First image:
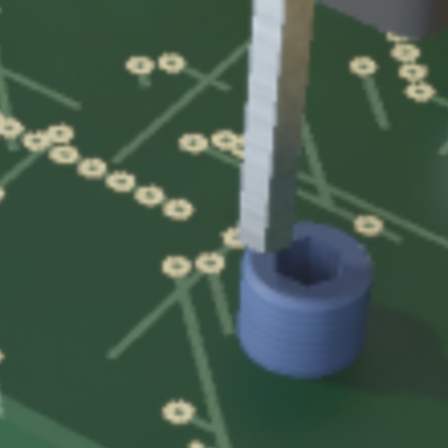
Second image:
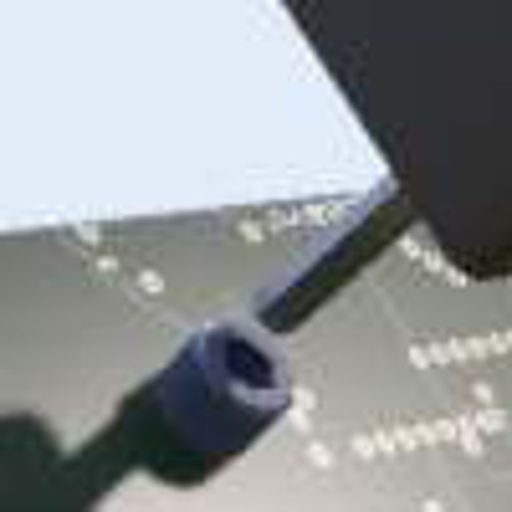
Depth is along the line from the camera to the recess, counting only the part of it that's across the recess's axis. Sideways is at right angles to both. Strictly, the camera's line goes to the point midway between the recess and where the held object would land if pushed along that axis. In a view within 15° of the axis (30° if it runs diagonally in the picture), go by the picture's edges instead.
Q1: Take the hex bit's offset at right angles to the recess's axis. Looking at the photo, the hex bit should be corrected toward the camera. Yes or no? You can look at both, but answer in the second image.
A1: Yes

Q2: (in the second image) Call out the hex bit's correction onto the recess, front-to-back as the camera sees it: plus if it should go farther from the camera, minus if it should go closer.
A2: -2.2 mm

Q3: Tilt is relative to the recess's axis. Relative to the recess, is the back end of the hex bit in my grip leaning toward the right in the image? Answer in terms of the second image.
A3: Yes

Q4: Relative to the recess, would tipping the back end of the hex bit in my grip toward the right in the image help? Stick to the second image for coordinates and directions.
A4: No

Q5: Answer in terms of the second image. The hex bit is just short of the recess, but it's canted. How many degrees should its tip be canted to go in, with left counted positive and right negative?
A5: -2.6°
